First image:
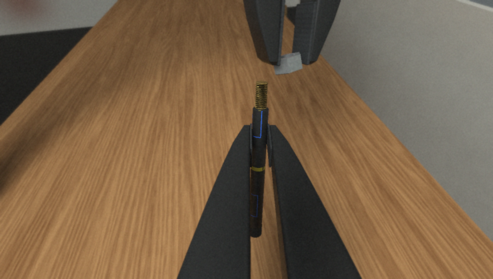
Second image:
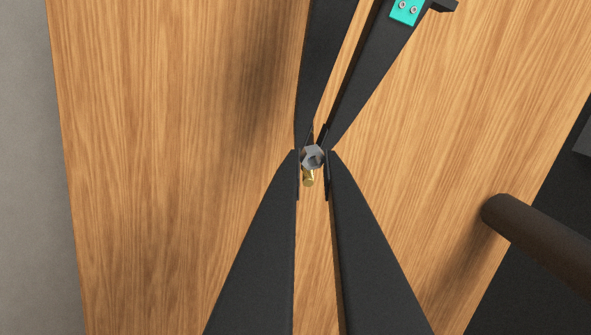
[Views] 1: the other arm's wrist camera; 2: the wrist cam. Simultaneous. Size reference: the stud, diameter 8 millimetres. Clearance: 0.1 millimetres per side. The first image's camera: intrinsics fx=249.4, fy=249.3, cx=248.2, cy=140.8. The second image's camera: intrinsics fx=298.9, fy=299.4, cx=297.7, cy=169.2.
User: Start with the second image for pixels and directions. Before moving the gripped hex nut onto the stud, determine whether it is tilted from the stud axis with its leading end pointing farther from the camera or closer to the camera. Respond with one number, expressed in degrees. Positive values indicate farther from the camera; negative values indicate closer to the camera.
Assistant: -5
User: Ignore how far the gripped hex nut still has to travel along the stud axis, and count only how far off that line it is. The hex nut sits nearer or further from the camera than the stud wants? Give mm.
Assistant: Nearer, 33 mm.
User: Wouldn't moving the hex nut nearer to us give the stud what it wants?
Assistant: No
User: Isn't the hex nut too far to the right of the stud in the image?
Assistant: Yes
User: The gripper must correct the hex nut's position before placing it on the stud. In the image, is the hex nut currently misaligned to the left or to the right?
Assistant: To the right
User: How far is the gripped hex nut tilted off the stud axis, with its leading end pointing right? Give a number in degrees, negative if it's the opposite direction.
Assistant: -14
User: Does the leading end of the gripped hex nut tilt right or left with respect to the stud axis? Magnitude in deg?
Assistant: Left, 14 degrees
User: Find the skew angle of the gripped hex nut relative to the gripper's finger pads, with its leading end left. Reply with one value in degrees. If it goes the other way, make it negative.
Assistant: +15
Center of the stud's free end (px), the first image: x=261, y=81
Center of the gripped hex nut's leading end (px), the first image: x=288, y=70
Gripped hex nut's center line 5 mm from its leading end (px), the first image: x=286, y=60
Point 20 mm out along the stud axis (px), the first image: x=263, y=47
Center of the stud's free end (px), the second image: x=308, y=183
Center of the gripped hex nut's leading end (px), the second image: x=310, y=153
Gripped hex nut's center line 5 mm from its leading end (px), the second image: x=313, y=159
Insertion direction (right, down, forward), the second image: [0.02, -0.63, 0.77]
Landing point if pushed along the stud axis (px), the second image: x=310, y=142
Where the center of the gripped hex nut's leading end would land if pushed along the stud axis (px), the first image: x=286, y=94
